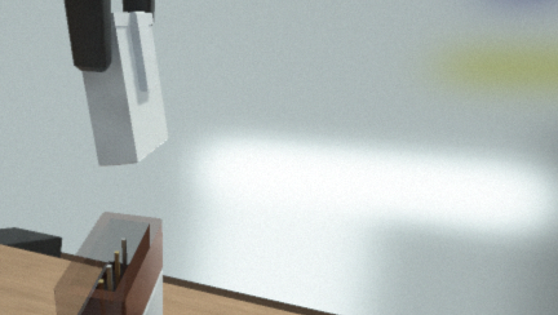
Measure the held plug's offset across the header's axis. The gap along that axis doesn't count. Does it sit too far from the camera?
Yes.
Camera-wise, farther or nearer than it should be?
Farther
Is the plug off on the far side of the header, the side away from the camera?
Yes
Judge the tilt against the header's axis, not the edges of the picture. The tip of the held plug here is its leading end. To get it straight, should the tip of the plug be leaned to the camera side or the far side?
Lean it 15.3° to the far side.
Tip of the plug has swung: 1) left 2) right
2
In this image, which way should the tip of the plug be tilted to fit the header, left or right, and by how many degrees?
Left, 7.3 degrees
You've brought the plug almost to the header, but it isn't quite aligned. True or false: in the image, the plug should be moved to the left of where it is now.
True
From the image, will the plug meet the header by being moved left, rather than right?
Yes
